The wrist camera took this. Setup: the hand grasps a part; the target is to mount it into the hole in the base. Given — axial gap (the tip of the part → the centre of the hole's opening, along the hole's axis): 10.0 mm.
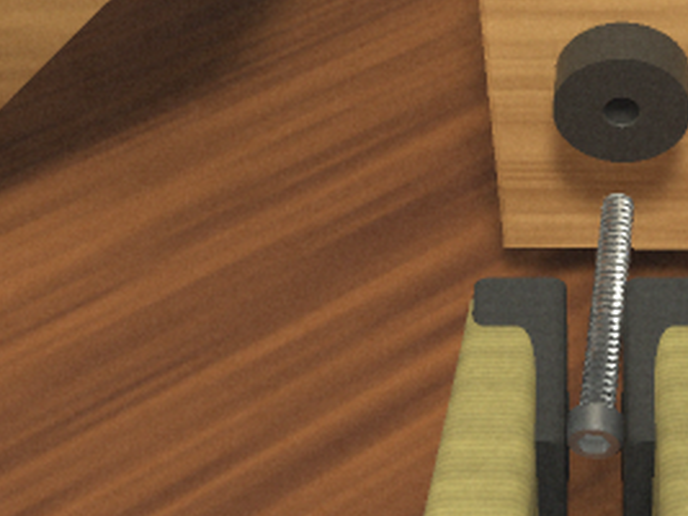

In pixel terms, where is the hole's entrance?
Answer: (621, 112)

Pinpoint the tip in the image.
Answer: (618, 203)

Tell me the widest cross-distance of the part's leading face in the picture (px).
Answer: 32 px

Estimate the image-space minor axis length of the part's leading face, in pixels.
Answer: 22 px

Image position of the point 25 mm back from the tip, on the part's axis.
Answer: (594, 436)

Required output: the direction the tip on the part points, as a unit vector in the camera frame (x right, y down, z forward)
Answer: [0.09, -0.70, 0.71]

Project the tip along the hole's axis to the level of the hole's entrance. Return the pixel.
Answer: (621, 128)

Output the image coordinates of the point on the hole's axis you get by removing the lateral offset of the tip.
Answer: (619, 187)

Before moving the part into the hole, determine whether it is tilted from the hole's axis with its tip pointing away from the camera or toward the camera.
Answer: toward

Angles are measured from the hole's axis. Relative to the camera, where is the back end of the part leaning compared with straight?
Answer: Away from the camera

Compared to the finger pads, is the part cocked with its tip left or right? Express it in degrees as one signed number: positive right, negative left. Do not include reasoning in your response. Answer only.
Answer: 5

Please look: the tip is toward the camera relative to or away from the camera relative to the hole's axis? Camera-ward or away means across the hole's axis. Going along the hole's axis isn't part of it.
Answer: away

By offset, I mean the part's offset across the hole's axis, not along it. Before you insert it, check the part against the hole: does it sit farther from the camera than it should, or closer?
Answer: Farther

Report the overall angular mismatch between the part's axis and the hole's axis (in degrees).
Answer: 3°

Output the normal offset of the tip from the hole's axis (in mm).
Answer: 2 mm
